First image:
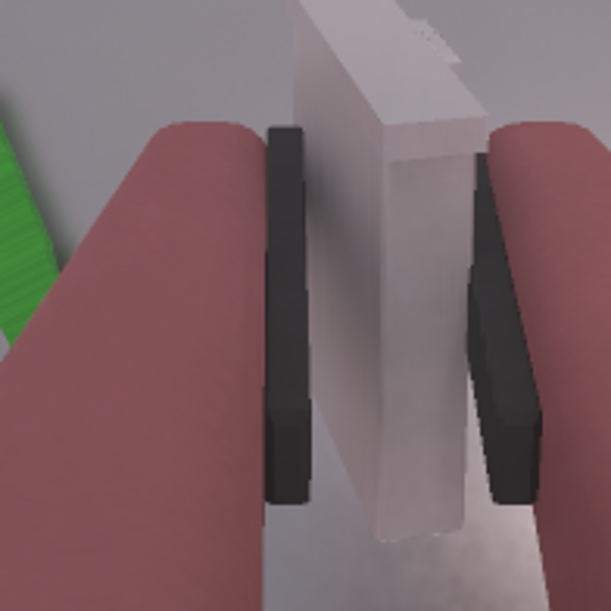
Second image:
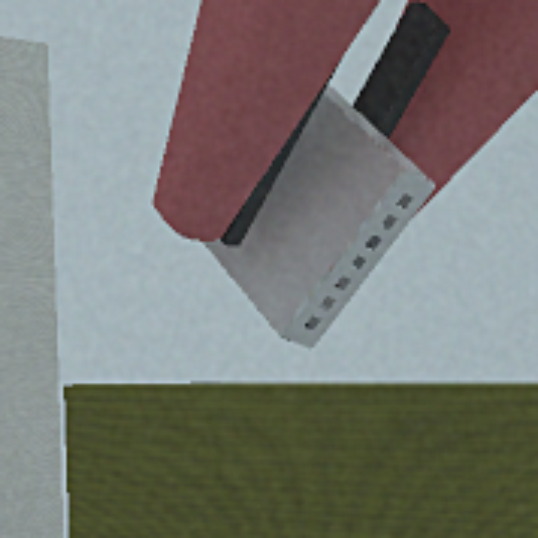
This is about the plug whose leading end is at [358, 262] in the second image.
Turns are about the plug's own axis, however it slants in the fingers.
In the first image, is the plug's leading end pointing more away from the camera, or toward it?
Away
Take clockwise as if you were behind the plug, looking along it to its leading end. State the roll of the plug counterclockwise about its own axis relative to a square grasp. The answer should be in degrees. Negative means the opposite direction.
13
